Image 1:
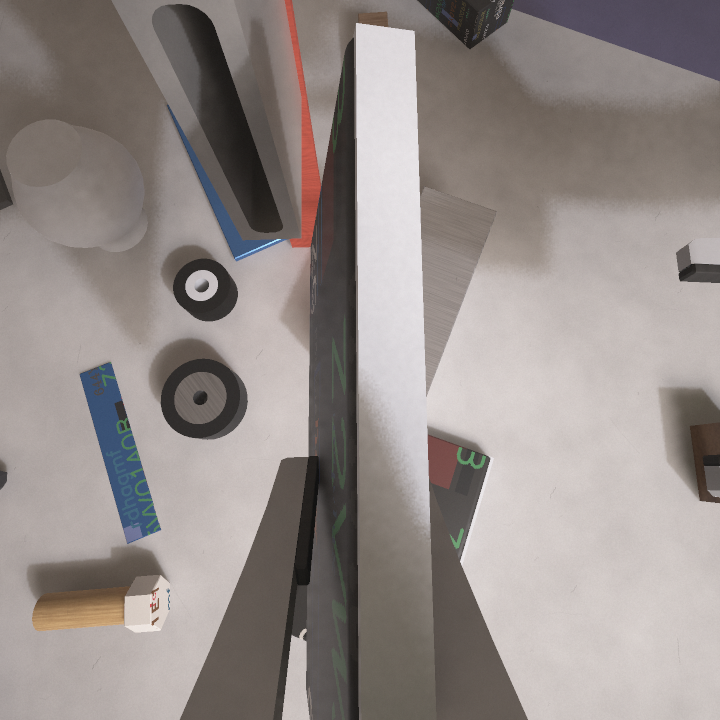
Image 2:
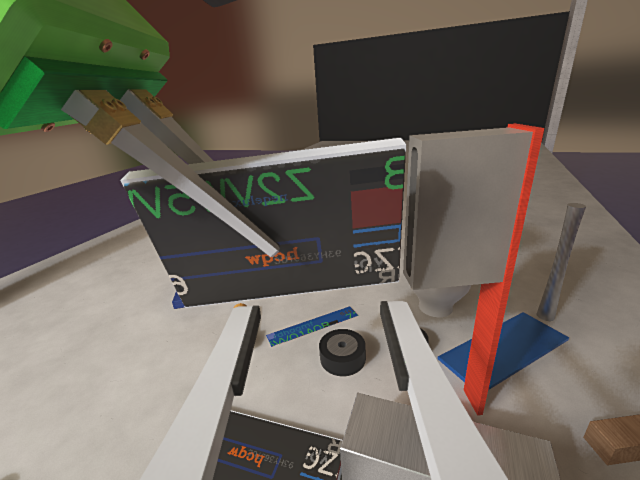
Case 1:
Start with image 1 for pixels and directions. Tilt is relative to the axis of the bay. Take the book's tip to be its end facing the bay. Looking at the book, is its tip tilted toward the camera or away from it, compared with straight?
toward
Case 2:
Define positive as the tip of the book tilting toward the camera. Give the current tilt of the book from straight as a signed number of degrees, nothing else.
3
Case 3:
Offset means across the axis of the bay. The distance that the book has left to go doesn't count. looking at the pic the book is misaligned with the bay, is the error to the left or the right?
to the right
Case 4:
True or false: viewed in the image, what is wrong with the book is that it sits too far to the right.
True
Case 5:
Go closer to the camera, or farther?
Farther.
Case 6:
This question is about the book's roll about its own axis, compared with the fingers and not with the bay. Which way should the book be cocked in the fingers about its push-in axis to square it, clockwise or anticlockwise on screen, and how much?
anticlockwise, 11°
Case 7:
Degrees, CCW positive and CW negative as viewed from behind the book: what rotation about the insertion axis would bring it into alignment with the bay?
11°
